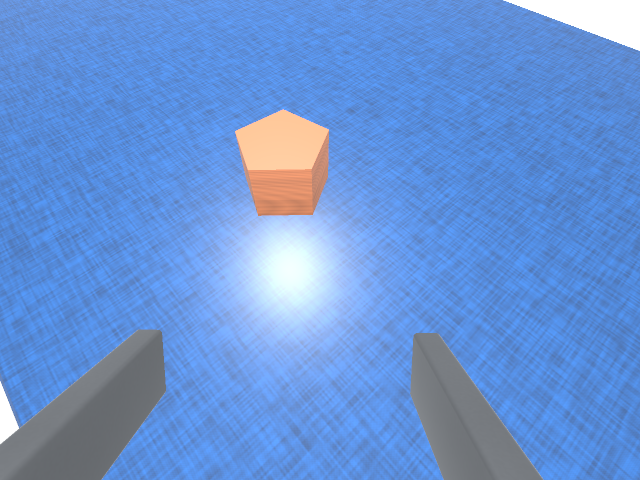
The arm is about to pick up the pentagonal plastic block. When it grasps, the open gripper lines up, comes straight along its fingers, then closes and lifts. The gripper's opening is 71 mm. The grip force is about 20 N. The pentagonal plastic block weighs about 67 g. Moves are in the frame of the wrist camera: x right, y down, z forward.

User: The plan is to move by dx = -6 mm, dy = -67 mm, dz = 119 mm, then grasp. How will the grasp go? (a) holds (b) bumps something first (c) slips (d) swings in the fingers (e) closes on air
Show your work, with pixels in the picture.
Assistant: Open fingertips: (236, 187) and (352, 188)
Their height above the table: 11 mm
Way in: clear.
The fingers overlap it by 29 mm from their tips.
Width at the pads: 45 mm
Once gripped, the pads press on it about 20° from head-on.
Weight: about 67 g
Center of mass: (284, 165)
The pads can hold that.
Answer: a

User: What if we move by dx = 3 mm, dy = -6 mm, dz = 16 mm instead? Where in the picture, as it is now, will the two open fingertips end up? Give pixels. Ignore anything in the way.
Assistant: (193, 326) and (407, 329)

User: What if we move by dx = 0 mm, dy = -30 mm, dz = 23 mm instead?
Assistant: (191, 253) and (394, 256)
